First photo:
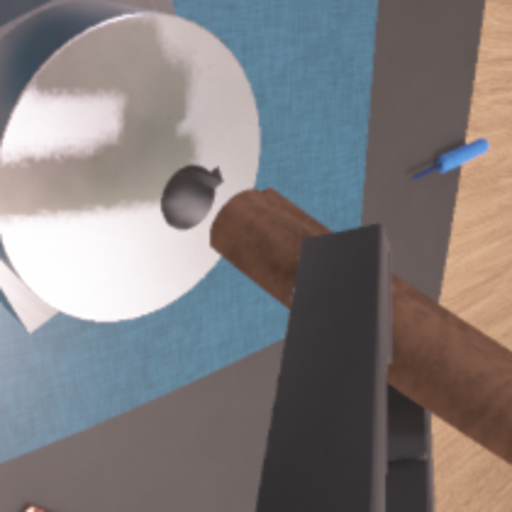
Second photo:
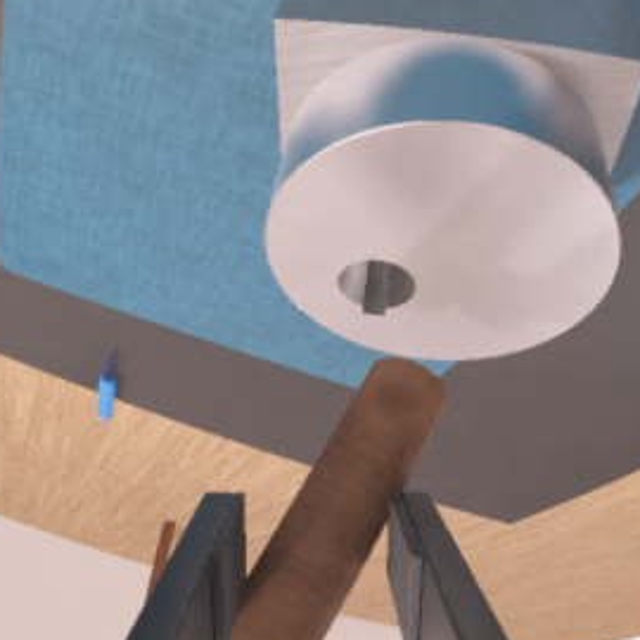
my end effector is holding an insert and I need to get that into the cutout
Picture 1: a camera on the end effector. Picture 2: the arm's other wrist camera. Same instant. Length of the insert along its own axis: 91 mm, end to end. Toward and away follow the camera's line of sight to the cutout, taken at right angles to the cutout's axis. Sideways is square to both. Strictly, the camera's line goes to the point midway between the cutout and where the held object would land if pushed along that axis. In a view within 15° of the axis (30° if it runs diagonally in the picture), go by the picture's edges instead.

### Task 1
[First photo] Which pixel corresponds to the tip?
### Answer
(233, 217)
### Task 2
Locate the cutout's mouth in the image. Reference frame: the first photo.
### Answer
(188, 197)
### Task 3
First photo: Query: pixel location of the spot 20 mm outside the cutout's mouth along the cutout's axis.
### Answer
(232, 219)
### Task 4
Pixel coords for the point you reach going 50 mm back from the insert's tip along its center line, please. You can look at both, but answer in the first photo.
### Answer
(390, 334)
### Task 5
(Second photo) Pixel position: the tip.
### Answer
(411, 380)
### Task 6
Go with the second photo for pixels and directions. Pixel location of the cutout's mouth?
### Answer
(376, 285)
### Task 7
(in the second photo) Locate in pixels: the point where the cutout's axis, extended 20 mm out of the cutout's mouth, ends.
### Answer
(369, 349)
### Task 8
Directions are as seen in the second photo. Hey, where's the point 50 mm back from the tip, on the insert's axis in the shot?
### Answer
(306, 572)
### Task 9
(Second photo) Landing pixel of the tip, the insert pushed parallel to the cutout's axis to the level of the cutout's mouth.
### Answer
(418, 273)
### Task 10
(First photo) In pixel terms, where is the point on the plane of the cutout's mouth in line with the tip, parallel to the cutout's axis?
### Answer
(161, 181)
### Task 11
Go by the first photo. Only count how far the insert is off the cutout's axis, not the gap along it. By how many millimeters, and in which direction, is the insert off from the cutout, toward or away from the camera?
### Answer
12.3 mm toward the camera
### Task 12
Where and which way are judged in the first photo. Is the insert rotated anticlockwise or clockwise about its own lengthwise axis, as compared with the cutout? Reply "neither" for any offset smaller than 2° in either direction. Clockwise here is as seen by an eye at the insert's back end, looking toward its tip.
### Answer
neither
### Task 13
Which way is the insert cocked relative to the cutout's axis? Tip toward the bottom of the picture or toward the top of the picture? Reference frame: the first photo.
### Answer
up
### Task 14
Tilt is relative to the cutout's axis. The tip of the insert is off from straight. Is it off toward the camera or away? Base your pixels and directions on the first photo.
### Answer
toward
